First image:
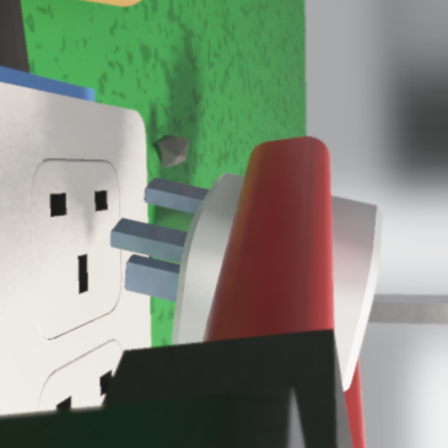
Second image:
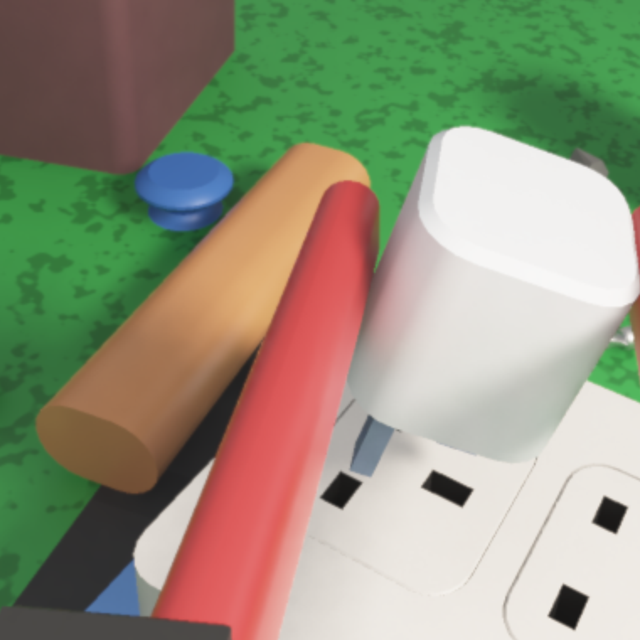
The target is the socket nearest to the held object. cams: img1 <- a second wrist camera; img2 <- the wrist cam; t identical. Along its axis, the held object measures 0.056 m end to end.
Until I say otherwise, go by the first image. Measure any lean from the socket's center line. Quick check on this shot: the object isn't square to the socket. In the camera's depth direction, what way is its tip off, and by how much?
Toward the camera, 7.6°
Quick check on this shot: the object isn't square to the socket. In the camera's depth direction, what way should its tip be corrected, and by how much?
Away from the camera, 7.6°
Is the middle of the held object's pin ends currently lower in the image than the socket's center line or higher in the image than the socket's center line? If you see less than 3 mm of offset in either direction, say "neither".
neither
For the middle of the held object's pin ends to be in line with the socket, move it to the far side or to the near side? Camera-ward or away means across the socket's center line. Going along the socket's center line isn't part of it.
Far side
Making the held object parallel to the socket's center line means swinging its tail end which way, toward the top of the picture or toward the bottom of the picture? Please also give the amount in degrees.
12.7° up
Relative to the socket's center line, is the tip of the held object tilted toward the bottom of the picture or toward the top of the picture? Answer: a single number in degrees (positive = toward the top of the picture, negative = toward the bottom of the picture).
12.7
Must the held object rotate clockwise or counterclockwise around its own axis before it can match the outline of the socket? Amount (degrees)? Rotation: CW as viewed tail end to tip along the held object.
22.8° clockwise
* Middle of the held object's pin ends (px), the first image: (129, 244)
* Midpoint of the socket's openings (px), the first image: (82, 242)
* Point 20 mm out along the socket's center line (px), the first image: (161, 242)
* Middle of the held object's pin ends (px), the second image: (418, 431)
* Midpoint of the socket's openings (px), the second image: (413, 471)
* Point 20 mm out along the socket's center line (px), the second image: (422, 397)
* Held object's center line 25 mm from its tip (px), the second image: (466, 337)
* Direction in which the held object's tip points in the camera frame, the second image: [-0.35, 0.80, 0.49]
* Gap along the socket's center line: 12.3 mm
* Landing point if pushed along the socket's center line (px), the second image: (413, 475)
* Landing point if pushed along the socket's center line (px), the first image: (80, 244)
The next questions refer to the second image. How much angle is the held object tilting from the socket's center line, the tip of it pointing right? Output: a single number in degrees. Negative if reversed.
-14.7
